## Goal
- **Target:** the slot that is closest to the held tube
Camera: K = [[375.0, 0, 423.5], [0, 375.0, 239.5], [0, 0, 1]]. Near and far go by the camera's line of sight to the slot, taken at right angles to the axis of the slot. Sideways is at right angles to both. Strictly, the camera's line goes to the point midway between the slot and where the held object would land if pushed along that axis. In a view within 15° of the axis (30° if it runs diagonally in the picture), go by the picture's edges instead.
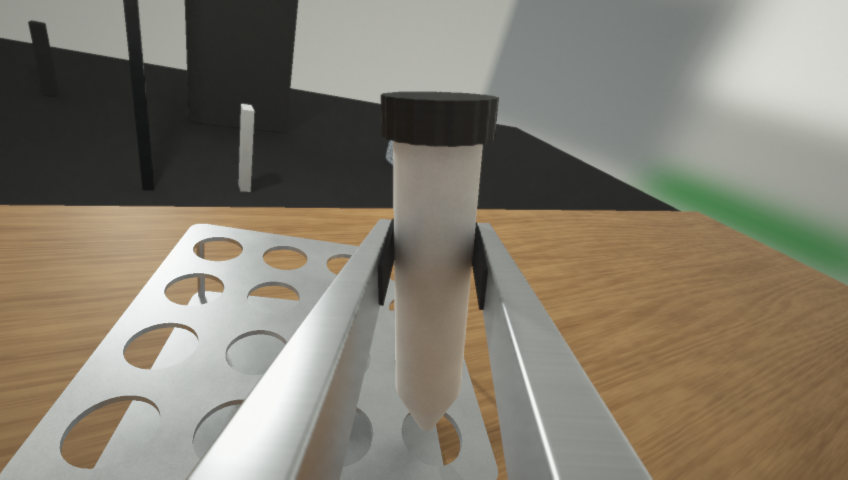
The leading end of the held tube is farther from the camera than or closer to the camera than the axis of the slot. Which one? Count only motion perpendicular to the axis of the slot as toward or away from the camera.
closer
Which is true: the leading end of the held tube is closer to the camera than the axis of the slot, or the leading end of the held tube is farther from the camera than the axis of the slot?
closer
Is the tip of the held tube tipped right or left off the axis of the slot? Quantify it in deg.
right, 14 deg
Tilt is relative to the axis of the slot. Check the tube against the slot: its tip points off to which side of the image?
Right
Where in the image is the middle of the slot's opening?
[432, 434]
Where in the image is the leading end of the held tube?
[426, 424]
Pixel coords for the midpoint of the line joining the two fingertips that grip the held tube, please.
[433, 236]
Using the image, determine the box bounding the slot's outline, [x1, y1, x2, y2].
[401, 406, 462, 466]
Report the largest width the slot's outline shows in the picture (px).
66 px
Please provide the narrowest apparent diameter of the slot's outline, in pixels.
54 px
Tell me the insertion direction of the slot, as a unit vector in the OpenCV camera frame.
[-0.26, 0.84, 0.47]
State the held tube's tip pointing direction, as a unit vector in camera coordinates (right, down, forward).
[-0.02, 0.91, 0.42]
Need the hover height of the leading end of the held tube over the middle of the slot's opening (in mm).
8.5 mm
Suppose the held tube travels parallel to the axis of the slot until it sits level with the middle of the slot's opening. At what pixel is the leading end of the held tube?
[421, 435]
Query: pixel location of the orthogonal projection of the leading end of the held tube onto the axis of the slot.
[437, 423]
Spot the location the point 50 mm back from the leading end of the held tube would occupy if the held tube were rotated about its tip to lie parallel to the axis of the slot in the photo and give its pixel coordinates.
[459, 347]
